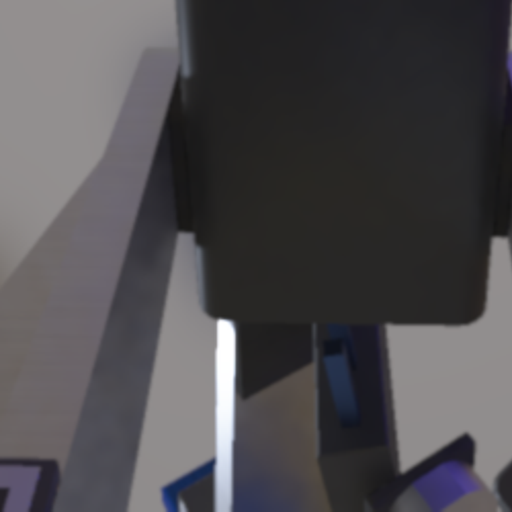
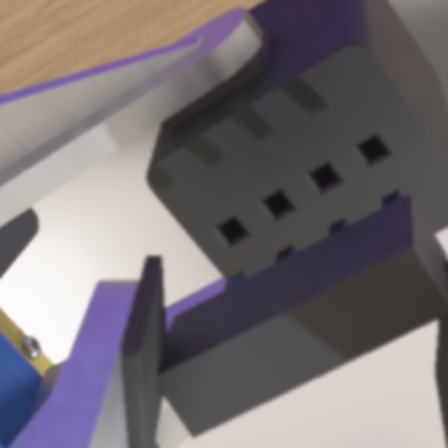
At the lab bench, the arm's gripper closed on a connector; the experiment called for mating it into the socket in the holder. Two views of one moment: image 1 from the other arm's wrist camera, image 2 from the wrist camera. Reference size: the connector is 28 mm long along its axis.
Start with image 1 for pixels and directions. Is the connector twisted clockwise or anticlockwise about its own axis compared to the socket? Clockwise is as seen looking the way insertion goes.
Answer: clockwise

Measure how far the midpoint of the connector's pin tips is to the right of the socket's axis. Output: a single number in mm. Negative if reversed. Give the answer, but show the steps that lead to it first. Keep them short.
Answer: Leading end at [329, 269], socket at [347, 210]
Gap along the axis ≈ 11.0 mm
Pushed straight in, it lands at [329, 203]
Its miss has a component of 18.5 px to the left
Scale that way ≈ 8.02 px/mm
Offset = 18.5 / 8.02 = 2.3 mm
=> -2.3

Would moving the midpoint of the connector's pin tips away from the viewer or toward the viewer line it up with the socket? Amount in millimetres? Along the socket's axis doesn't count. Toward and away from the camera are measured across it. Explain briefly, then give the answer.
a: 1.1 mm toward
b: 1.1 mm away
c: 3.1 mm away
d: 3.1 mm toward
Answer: Image 1: leading end at [329, 269], socket at [347, 210]
Image 2: leading end at [315, 241], socket at [300, 192]
Let g be the gap along the axis, d the offset away from image 1's camera, and s the offset to the right in image 1
s ≈ -2.3 mm
In image 1 it looks 7.4 mm out along the axis: 0.73 g - 0.68 d - 0.01 s = 7.4
In image 2 it looks 2.2 mm across the axis (right is positive): 0.82 d - 0.57 s = 2.2
Solving: g = 11.1 mm, d = 1.1 mm
=> a

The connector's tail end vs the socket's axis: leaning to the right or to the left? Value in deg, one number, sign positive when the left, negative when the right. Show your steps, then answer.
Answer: Leading end at [329, 269]
20 mm back along its center line: [354, 371]
If it were straight, that would be at [330, 376]
The difference has a component of 24.1 px to the right
At about 7.22 px/mm, that's 24.1 / 7.22 = 3.3 mm
Its tail end leans asin(3.3 / 20) = 9° that way, so its leading end points to the left
=> -9

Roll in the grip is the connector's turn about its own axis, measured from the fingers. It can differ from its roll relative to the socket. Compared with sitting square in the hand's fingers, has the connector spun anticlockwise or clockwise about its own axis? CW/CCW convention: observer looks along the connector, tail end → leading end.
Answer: anticlockwise
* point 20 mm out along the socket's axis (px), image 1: [347, 325]
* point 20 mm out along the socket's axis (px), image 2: [298, 271]
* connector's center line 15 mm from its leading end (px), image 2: [307, 291]
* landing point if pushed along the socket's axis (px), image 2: [315, 200]
